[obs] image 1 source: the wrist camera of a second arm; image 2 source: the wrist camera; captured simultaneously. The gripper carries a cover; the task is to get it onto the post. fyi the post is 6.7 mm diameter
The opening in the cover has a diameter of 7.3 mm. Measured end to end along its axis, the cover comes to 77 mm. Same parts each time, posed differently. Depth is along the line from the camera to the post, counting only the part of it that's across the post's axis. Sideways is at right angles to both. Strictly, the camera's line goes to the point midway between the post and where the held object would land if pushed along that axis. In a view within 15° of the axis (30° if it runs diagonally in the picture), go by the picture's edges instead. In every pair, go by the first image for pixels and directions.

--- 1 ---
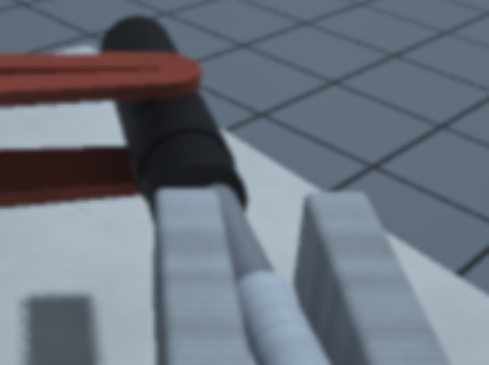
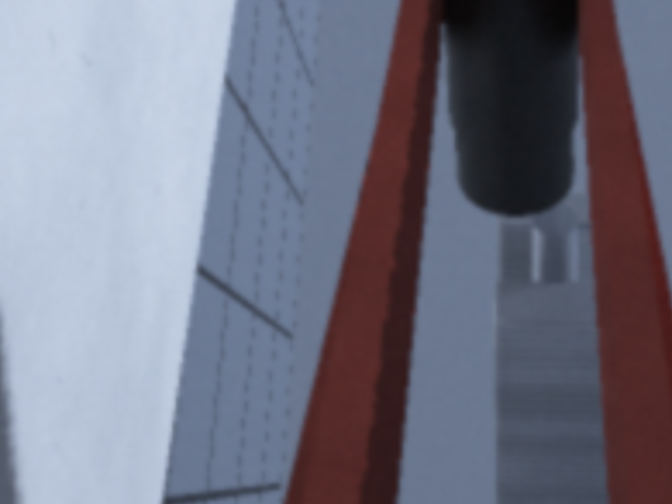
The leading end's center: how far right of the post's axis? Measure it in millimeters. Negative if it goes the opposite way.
-2
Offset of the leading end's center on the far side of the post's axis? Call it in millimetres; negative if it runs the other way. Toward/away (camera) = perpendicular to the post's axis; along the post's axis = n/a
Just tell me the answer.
5

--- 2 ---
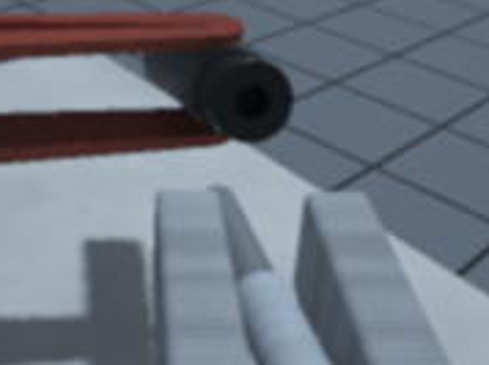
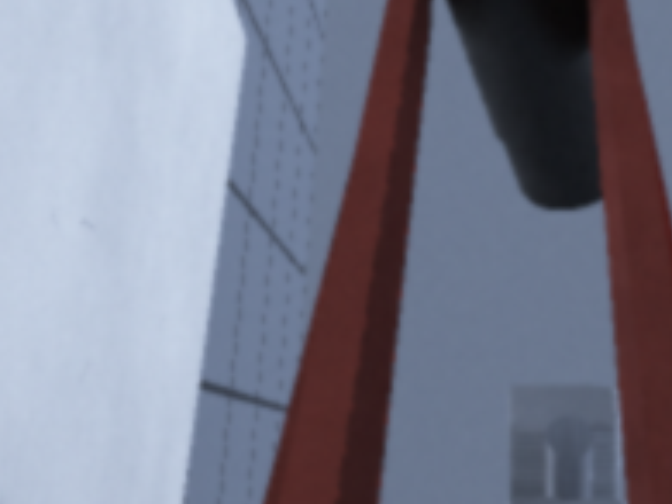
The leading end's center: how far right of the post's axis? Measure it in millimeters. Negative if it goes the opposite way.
14

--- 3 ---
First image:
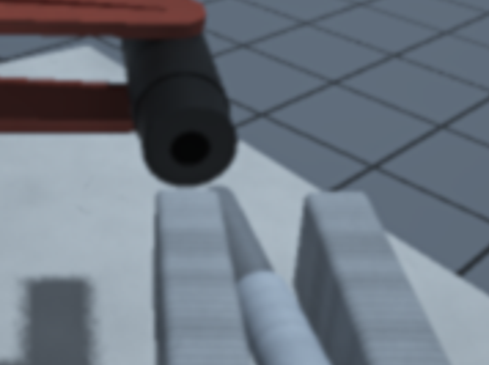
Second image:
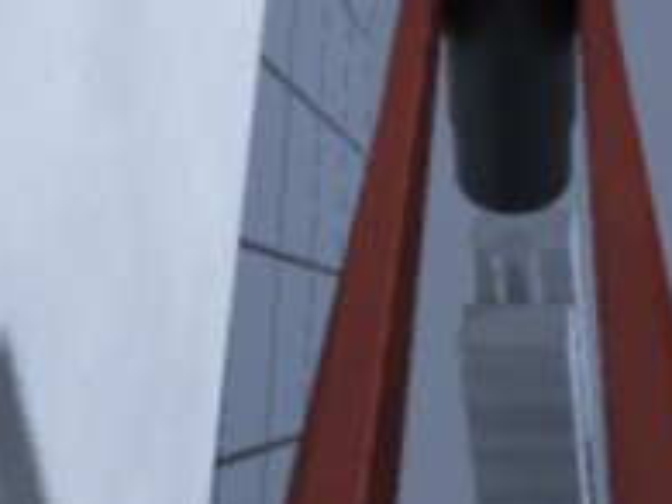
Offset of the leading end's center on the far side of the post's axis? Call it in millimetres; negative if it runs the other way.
-2
